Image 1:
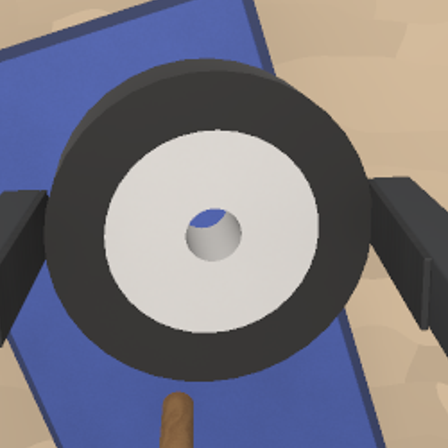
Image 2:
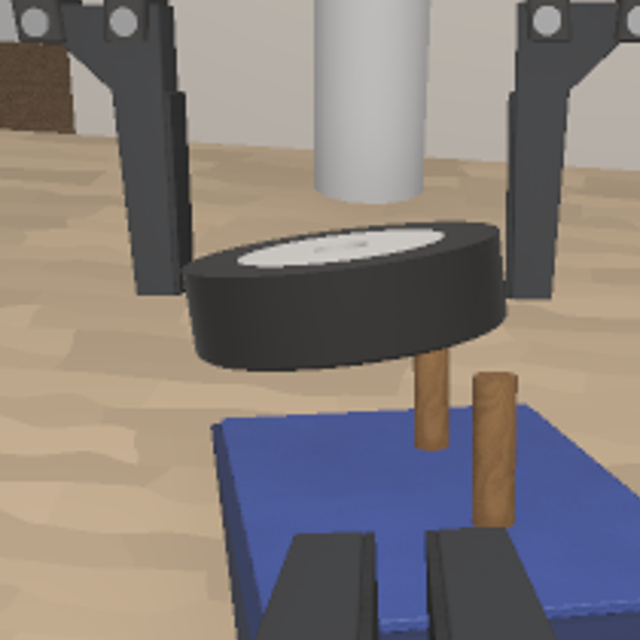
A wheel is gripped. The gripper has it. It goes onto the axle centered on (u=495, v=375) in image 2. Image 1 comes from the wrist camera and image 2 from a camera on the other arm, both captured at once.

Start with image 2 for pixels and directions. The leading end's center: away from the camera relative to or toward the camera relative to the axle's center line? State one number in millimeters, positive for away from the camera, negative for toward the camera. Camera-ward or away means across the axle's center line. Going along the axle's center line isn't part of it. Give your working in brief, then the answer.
Image 2: leading end at (352, 333), axle at (495, 375)
Image 1: leading end at (202, 204), axle at (85, 269)
Let g be the gap along the axis, d the offset away from image 2's camera, and s the offset to the right in image 2
s ≈ -27.1 mm
In image 2 it looks 7.4 mm out along the axis: 0.98 g + 0.21 d + 0.01 s = 7.4
In image 1 it looks -18.3 mm out along the axis: 0.46 g + 0.8 d + 0.39 s = -18.3
Solving: g = 11.3 mm, d = -16.2 mm
=> -16.2

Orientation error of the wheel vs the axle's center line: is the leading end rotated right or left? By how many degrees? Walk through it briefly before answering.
Leading end at (352, 333)
10 mm back along its center line: (345, 279)
If it were straight, that would be at (352, 279)
The difference has a component of 6.3 px left
At about 5.53 px/mm, that's 6.3 / 5.53 = 1.1 mm
Its rear end leans asin(1.1 / 10) = 6° that way, so its leading end points right
=> right, 6°

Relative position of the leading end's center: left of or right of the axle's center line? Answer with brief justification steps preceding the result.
Leading end at (352, 333), axle at (495, 375)
Gap along the axis ≈ 11.5 mm
Pushed straight on, it lands at (353, 395)
Its miss has a component of 141.3 px left
Scale that way ≈ 5.22 px/mm
Offset = 141.3 / 5.22 = 27.1 mm
=> left

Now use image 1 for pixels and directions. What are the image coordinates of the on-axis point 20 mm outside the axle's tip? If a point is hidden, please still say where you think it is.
(69, 317)

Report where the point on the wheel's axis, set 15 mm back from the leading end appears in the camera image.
(213, 233)

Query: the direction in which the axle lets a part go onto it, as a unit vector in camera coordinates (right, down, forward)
[-0.03, -0.28, 0.96]

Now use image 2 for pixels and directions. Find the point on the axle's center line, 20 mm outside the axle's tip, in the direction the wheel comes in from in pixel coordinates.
(496, 274)

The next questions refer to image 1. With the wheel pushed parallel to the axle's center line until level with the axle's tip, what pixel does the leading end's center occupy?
(202, 184)
